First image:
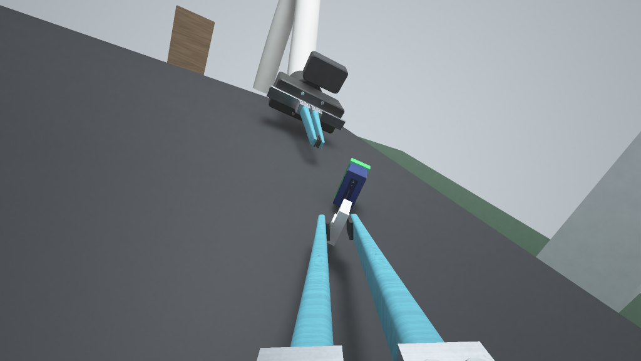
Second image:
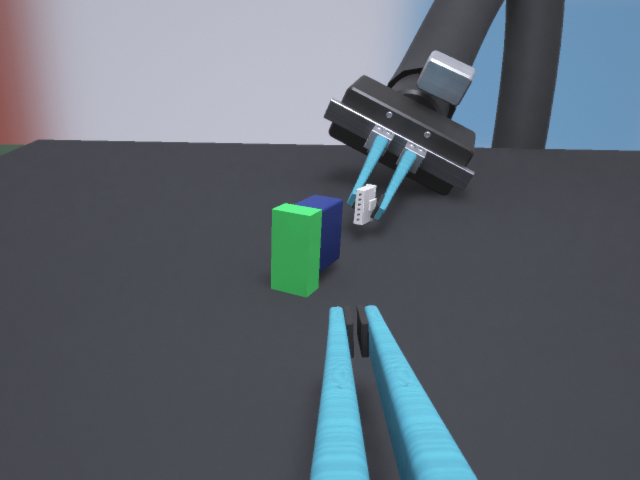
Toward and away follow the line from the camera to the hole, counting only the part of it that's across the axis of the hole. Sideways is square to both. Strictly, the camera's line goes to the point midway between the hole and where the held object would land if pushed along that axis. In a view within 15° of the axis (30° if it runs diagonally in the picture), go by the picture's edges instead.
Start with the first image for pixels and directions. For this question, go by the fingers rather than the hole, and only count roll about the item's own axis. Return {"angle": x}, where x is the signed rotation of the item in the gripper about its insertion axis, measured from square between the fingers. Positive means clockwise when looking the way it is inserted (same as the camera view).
{"angle": 23.0}
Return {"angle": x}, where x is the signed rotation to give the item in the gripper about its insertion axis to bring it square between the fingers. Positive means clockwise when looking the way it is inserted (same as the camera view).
{"angle": -23.0}
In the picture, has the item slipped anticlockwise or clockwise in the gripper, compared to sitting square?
clockwise
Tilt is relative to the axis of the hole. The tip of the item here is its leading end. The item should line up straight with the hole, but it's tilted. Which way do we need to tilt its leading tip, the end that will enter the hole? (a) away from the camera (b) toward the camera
a
